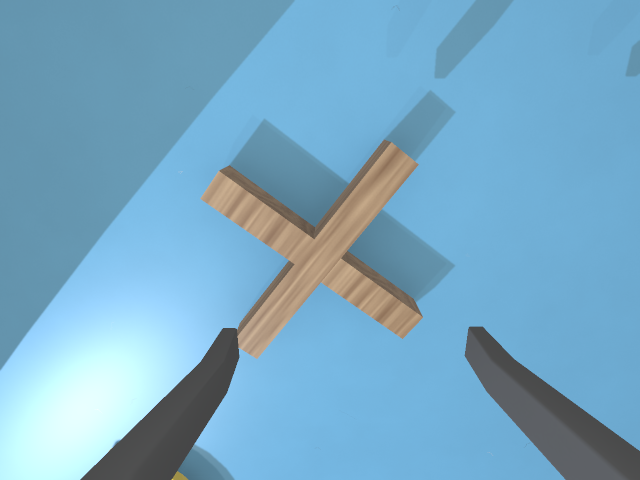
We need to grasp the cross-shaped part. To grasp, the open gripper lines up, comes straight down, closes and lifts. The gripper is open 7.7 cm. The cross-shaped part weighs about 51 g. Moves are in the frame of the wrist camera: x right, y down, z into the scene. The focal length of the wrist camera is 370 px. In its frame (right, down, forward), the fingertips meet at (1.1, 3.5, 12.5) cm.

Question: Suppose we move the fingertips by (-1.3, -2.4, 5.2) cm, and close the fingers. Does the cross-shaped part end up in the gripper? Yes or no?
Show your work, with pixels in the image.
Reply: Open fingertips: (235, 262) and (396, 261)
Their height above the table: 2.9 cm
Way in: clear.
Between the pads: nothing. They close 0.8 cm short of it.
Answer: No

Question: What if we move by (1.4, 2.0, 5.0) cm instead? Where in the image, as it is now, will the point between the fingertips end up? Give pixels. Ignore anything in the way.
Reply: (372, 356)

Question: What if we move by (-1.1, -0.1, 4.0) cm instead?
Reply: (320, 315)

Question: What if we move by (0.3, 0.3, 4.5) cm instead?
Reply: (350, 321)

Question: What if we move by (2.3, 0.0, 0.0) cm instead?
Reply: (420, 342)
